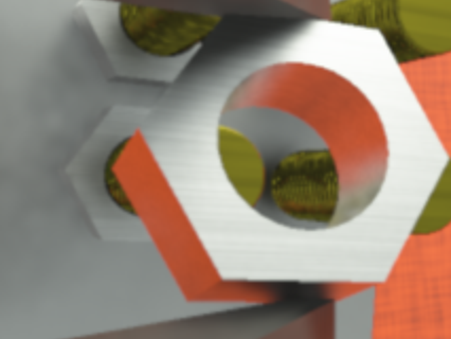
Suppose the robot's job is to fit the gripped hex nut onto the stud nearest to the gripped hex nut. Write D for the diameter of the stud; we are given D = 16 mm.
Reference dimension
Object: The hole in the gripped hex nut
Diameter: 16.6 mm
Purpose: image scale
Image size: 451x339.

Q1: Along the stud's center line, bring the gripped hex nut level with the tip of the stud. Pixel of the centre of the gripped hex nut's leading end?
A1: (169, 177)
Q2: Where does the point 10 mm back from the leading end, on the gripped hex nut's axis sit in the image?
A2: (294, 154)
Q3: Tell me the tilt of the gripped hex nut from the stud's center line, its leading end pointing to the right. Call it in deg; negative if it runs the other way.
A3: 0
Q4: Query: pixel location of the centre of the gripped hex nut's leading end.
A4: (264, 180)
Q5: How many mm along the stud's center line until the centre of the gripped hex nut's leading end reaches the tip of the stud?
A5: Hard to tell from nearly end-on: about 34 to 50 mm. A side view would help.
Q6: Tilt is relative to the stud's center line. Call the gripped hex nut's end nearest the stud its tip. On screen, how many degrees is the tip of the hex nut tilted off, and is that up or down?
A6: 15°, down
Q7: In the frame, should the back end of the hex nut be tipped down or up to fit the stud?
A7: down
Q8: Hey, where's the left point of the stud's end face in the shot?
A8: (163, 176)
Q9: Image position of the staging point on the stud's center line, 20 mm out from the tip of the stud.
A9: (253, 177)
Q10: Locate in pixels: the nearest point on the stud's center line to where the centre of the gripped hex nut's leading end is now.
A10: (324, 179)
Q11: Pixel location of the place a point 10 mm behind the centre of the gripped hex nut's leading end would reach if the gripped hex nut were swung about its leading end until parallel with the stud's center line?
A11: (295, 182)
